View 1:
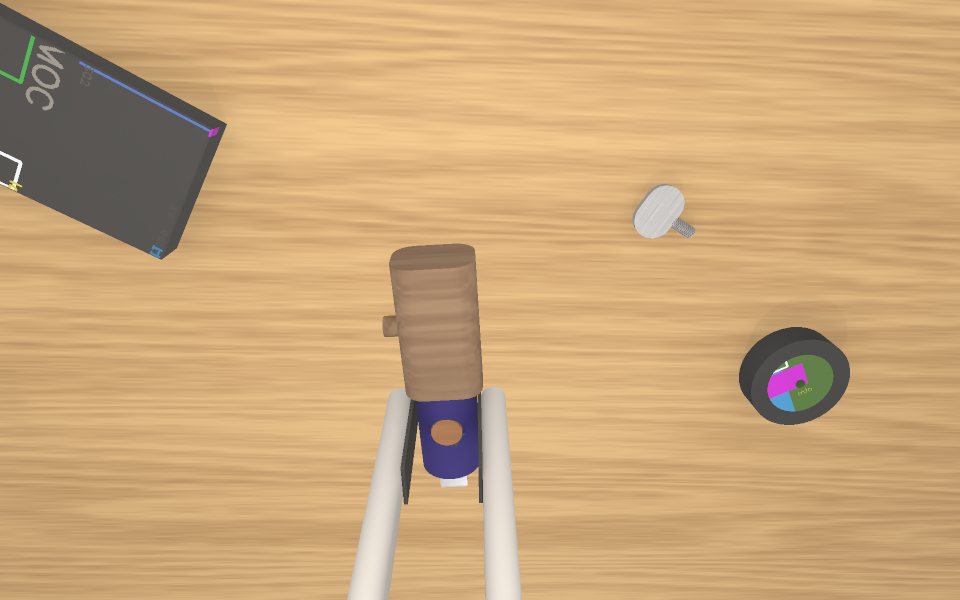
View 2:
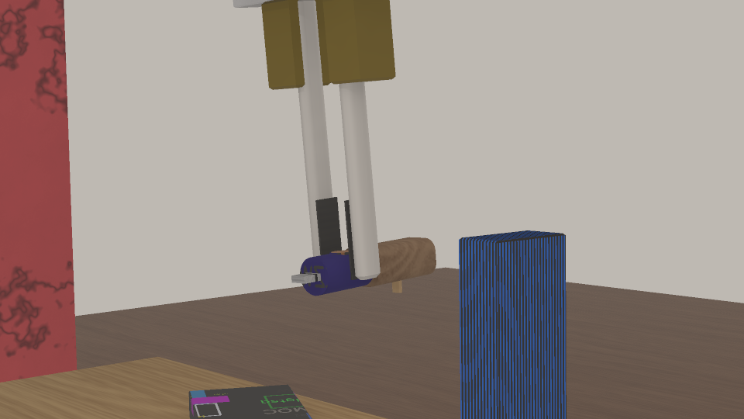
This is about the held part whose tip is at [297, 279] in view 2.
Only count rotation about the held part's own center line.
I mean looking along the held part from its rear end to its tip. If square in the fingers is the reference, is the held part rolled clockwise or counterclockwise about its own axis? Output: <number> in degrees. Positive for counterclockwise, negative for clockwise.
0
